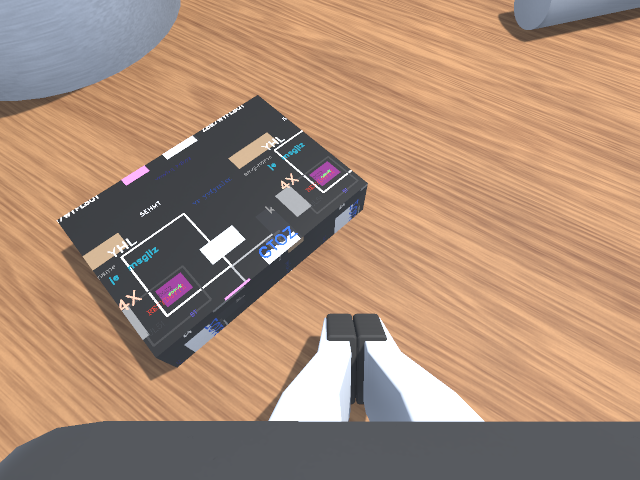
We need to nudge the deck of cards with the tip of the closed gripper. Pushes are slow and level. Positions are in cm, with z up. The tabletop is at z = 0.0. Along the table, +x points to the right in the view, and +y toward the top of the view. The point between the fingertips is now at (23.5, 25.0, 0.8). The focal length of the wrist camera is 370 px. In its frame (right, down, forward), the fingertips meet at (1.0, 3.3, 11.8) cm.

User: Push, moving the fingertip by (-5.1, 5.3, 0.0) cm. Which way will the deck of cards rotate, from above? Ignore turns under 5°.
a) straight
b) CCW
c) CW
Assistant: a

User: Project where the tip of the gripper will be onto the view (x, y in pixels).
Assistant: (214, 205)

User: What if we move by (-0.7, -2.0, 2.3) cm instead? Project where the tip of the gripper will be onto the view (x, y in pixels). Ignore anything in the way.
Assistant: (332, 409)

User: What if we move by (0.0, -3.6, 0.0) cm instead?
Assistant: (357, 477)

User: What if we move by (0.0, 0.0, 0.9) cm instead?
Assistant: (354, 337)
